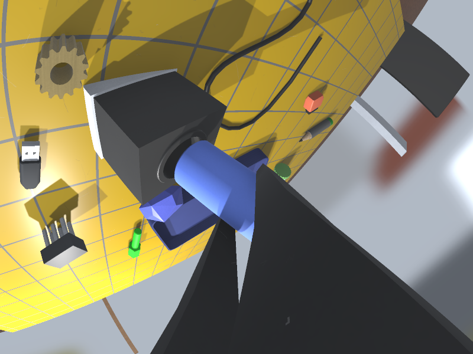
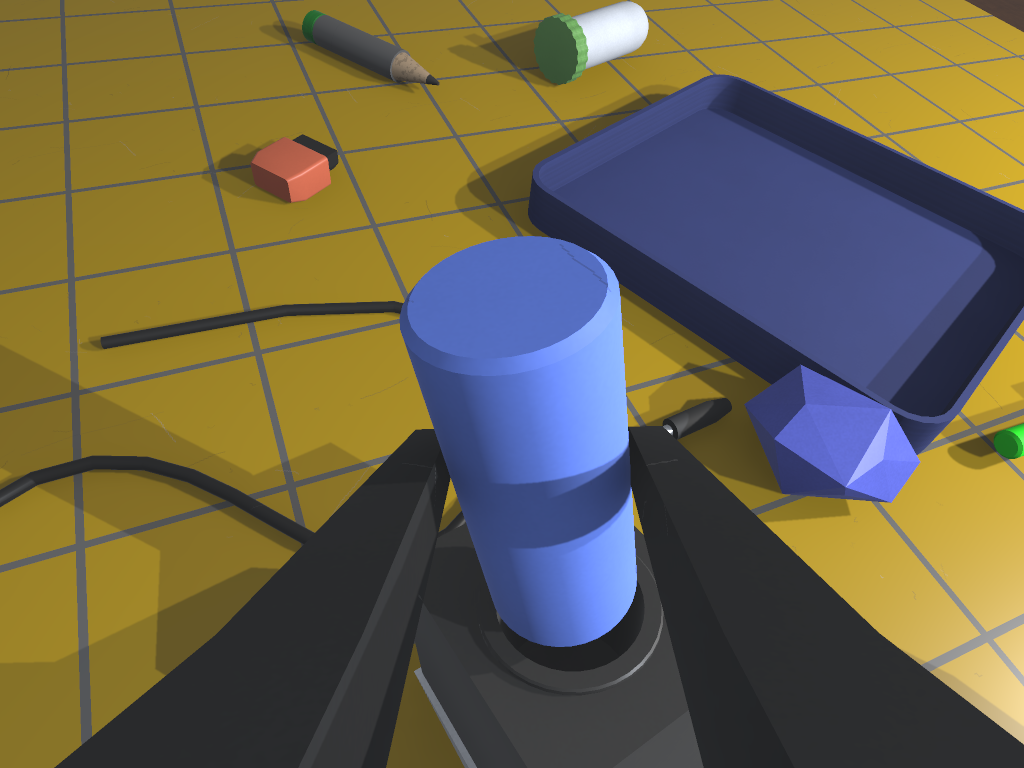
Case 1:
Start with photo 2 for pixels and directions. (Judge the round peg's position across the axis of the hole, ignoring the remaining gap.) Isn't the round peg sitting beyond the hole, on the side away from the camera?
Yes
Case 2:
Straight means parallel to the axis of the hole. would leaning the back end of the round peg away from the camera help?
yes
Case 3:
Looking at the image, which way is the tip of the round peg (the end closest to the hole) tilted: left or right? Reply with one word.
right
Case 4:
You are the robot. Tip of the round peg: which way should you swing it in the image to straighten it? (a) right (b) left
b
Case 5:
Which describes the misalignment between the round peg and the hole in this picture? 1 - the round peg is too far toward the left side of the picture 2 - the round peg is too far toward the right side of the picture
1
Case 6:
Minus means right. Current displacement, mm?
1.3 mm
